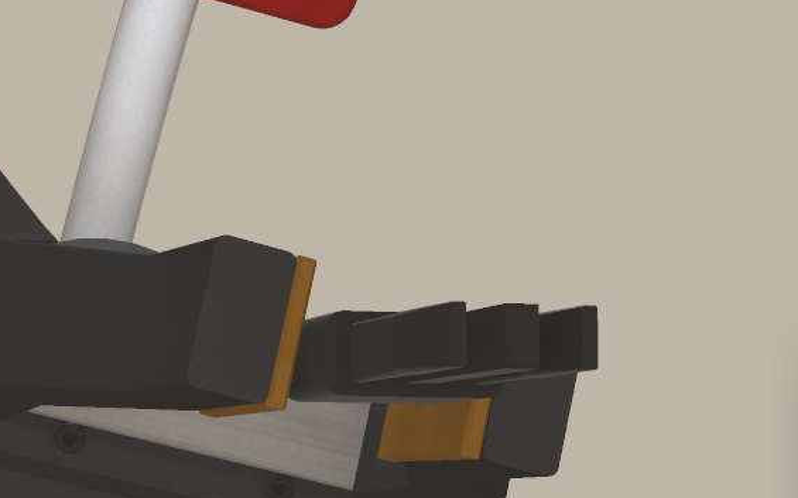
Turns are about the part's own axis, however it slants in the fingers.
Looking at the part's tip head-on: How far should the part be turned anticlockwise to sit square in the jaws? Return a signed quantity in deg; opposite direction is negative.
-13

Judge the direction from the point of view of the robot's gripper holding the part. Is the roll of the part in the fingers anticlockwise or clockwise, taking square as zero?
Clockwise

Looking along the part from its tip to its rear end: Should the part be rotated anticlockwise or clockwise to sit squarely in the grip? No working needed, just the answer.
Clockwise
